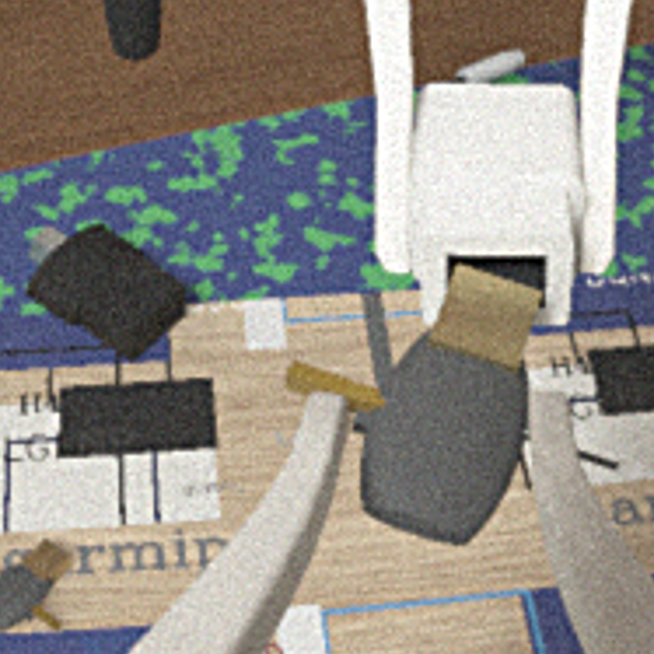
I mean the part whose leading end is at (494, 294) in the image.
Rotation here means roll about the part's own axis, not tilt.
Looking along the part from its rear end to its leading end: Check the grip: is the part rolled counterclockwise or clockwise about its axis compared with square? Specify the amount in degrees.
10° clockwise
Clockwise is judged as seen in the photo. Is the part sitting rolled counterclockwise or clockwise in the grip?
clockwise
